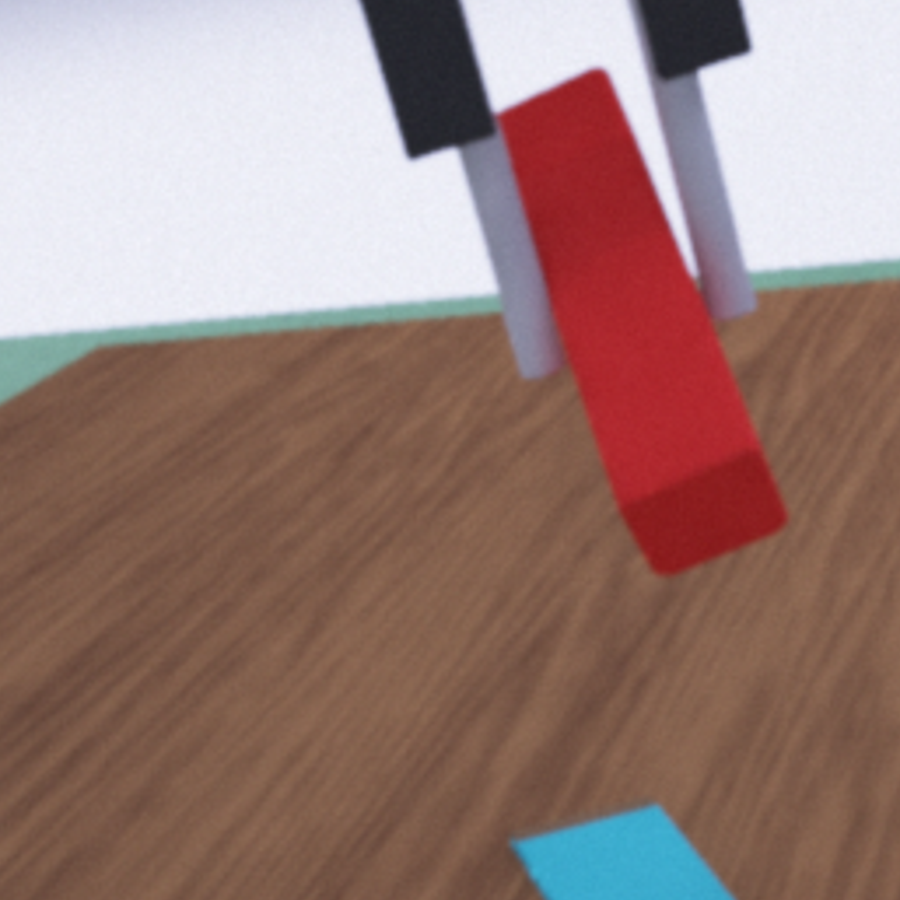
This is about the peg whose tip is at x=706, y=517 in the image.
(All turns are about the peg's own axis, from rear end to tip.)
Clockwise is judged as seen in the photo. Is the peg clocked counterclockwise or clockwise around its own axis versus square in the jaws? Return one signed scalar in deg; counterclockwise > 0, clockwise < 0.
9
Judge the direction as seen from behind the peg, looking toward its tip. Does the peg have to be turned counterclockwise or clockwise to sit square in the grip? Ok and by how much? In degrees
Counterclockwise, 9°
